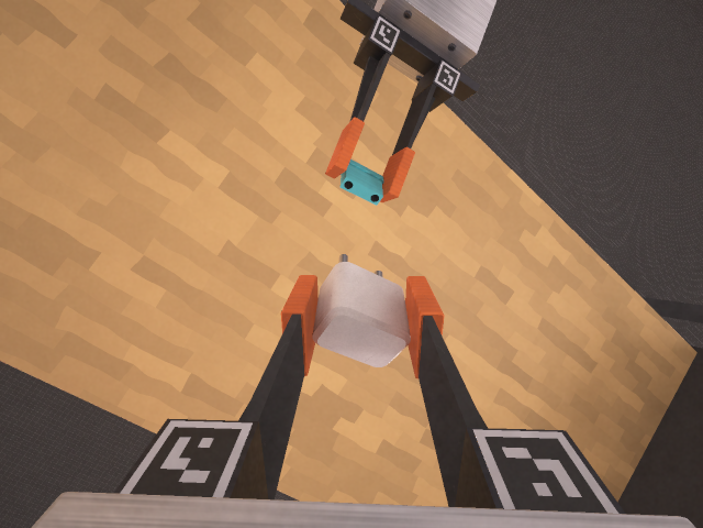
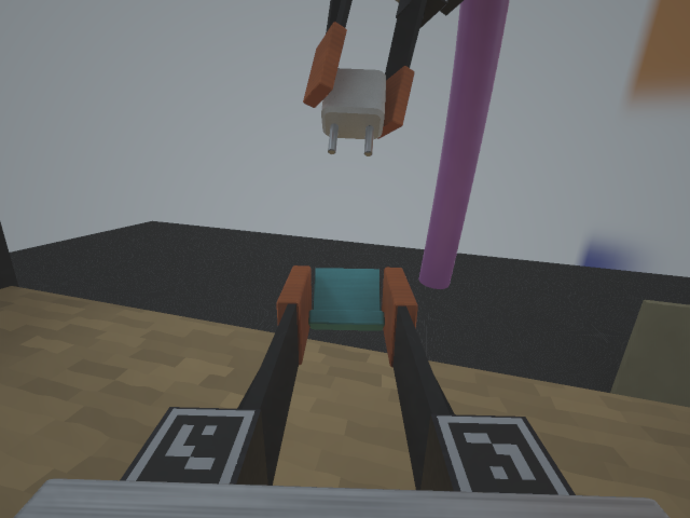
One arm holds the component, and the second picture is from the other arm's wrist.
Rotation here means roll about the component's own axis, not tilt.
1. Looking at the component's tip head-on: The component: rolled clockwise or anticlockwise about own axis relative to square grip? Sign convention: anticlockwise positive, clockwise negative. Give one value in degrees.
30
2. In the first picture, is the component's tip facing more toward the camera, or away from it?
away
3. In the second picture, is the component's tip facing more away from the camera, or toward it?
toward
